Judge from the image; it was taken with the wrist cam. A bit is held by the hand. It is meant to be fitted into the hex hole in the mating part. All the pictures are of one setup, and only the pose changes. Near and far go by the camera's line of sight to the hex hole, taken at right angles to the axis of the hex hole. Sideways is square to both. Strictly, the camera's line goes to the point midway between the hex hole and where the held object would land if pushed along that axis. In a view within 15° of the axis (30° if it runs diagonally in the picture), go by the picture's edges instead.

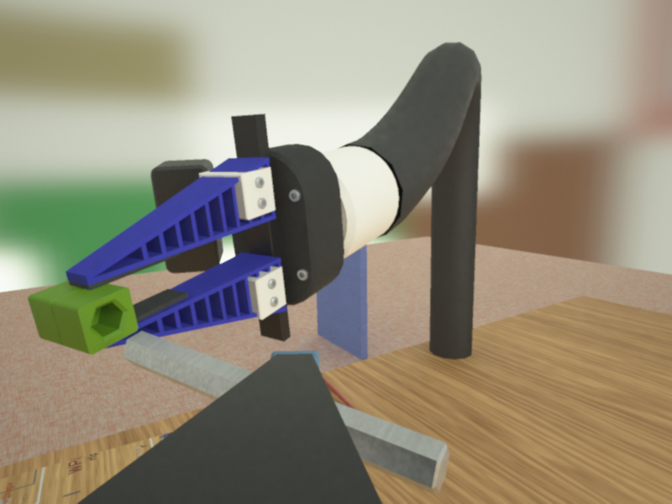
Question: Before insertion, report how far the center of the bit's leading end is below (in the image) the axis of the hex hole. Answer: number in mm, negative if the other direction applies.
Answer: 5
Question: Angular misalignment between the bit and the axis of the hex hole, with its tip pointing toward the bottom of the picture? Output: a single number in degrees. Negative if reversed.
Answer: -4
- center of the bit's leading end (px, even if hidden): (136, 347)
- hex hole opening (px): (109, 320)
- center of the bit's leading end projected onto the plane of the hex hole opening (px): (106, 338)
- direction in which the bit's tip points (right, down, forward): [-0.86, -0.15, 0.49]

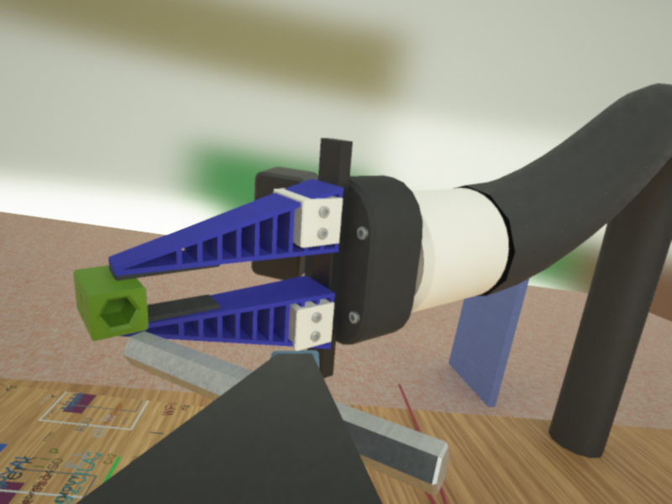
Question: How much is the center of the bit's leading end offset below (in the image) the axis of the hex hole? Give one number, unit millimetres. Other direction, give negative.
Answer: 2
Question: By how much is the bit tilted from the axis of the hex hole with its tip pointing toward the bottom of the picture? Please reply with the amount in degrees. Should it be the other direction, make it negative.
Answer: 1
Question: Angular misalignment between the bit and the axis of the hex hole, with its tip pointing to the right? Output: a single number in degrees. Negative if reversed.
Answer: -23
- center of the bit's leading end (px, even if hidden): (136, 347)
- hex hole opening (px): (119, 313)
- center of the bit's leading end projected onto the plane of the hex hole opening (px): (119, 320)
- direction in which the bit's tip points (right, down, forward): [-0.86, -0.15, 0.49]

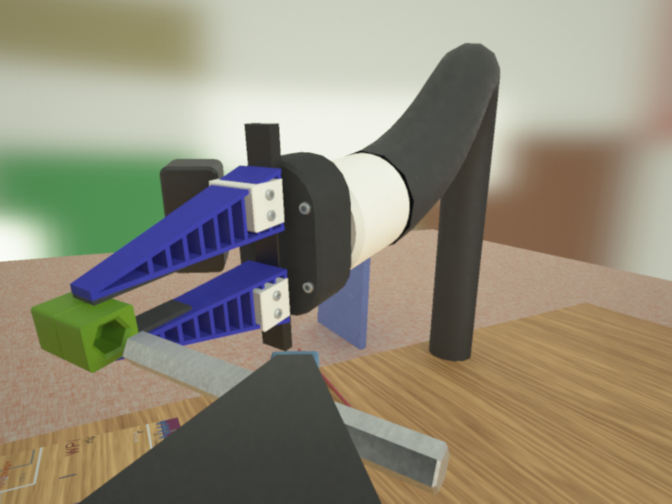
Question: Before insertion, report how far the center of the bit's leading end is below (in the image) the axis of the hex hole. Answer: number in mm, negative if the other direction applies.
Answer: 0
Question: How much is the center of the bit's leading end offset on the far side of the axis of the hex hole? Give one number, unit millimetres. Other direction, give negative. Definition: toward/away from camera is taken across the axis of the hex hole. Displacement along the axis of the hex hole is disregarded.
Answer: 0
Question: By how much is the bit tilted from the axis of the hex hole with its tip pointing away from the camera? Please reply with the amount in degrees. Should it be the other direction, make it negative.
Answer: 0
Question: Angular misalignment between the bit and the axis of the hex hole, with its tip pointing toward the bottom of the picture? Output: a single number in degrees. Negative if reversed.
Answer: 0
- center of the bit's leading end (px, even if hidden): (136, 347)
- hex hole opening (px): (112, 337)
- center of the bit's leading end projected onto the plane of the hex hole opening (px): (112, 337)
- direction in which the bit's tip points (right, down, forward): [-0.86, -0.15, 0.49]

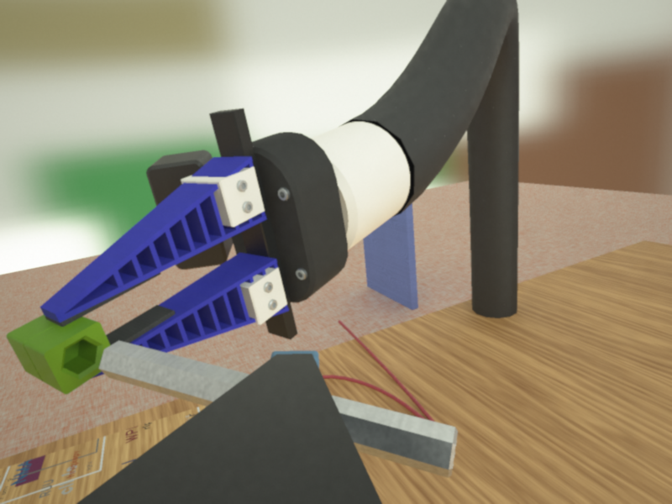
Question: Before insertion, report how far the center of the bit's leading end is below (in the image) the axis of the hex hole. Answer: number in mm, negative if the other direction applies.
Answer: -3
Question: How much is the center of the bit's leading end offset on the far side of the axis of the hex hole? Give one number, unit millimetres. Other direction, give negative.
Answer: -4
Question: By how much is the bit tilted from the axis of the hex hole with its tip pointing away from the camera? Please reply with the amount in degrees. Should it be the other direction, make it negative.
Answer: -14
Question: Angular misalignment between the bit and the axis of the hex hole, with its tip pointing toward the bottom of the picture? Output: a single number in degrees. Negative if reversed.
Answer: 6
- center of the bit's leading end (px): (112, 358)
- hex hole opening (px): (82, 357)
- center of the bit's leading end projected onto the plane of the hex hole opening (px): (75, 342)
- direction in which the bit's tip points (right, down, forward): [-0.93, -0.13, 0.33]

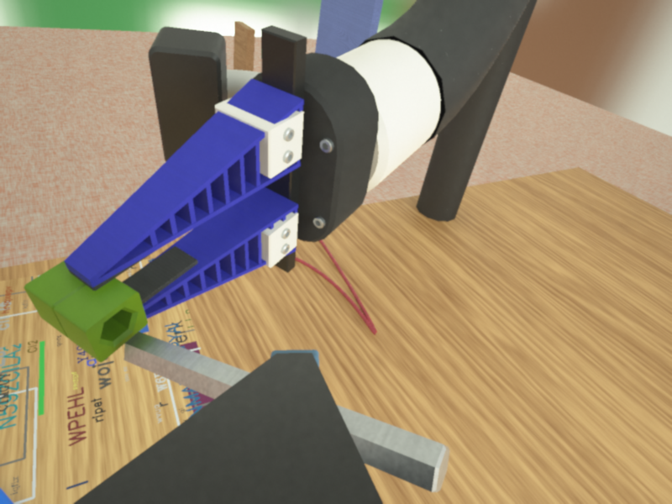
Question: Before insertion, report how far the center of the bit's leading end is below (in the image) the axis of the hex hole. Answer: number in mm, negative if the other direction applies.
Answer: 2
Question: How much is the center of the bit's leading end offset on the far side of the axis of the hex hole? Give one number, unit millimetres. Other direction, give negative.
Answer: 5
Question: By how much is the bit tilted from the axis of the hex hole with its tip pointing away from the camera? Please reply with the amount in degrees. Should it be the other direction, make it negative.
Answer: 16
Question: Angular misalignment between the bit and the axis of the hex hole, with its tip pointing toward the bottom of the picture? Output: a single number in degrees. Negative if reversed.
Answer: 9
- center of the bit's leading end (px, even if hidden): (136, 347)
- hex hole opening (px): (119, 327)
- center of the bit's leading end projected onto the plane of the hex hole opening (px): (124, 339)
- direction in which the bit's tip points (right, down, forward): [-0.86, -0.15, 0.49]

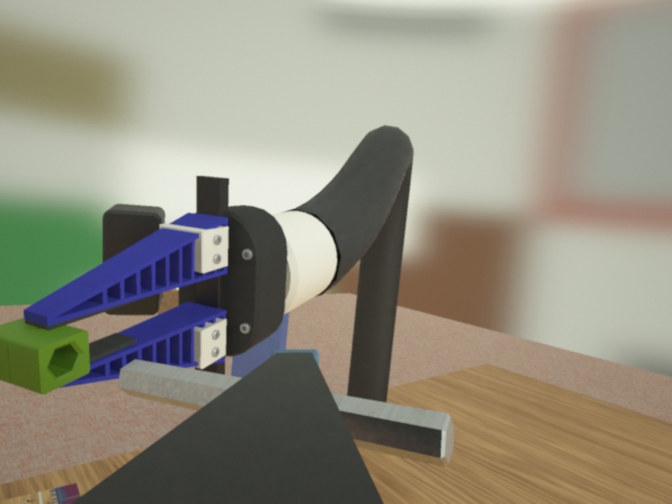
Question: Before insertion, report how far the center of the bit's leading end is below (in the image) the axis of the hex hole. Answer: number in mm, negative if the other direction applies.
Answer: -1
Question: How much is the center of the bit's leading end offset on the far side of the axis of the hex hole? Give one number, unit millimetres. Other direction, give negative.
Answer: -4
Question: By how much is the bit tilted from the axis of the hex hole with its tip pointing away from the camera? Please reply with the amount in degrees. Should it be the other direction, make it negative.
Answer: 10
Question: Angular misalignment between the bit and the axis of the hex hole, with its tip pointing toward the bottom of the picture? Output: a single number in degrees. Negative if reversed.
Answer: 3
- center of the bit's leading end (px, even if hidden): (130, 376)
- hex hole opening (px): (65, 361)
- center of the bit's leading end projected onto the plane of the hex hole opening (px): (56, 354)
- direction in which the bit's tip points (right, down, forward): [-0.89, 0.00, 0.46]

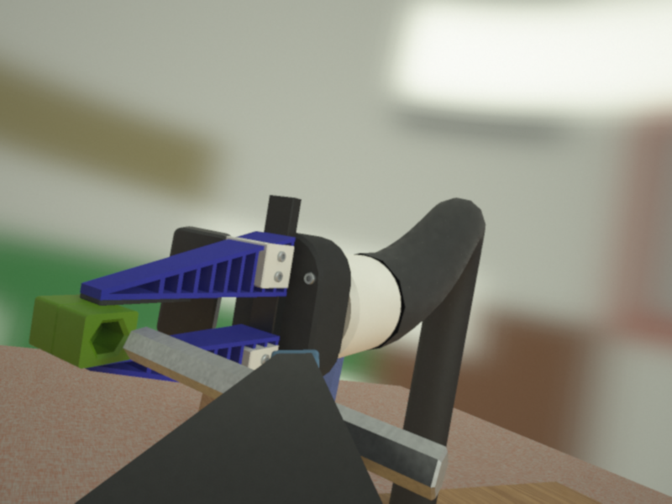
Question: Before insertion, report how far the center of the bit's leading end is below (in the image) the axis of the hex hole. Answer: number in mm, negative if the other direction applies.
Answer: -2
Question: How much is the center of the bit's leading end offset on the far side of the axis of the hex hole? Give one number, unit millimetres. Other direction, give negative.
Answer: 1
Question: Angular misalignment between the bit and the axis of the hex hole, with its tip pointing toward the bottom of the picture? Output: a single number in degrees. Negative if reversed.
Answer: -1
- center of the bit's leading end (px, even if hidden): (137, 342)
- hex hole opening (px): (110, 338)
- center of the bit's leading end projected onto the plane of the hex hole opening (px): (116, 334)
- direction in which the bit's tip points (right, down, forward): [-0.85, -0.18, 0.49]
